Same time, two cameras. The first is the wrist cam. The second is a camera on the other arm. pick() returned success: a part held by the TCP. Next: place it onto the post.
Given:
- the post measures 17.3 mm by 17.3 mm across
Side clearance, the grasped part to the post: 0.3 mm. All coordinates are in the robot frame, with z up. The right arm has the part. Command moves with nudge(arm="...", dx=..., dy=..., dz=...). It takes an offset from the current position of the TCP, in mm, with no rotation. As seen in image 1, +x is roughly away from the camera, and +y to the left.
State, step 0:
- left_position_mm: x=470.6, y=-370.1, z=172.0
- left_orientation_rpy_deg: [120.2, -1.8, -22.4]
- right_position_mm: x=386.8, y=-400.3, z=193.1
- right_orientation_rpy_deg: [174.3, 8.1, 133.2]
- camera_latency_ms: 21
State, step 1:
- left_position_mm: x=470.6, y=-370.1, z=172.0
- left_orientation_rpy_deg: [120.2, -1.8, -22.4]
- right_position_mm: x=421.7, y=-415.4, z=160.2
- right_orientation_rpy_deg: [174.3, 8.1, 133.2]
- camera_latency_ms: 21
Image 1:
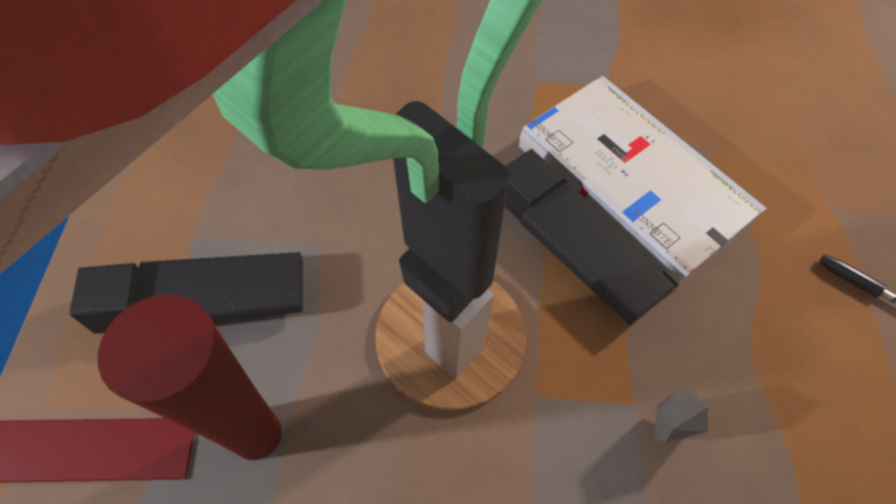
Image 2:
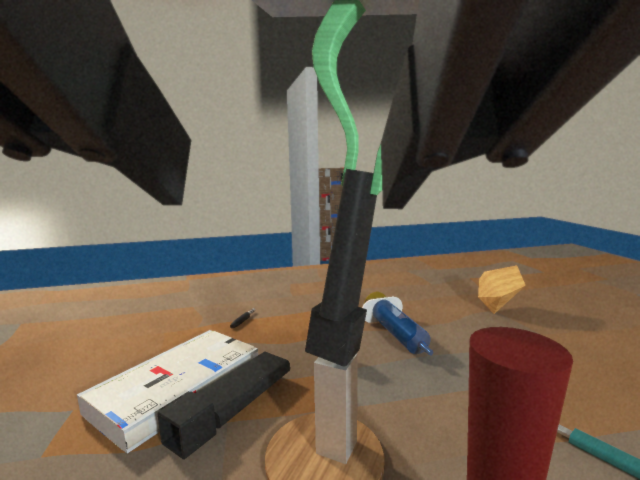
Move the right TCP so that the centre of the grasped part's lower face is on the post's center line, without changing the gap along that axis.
nudge(arm="right", dx=-3.4, dy=-3.5, dz=0.0)

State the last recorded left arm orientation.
[120.2, -1.8, -22.4]

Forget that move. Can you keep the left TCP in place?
nudge(arm="left", dx=0.0, dy=0.0, dz=0.0)
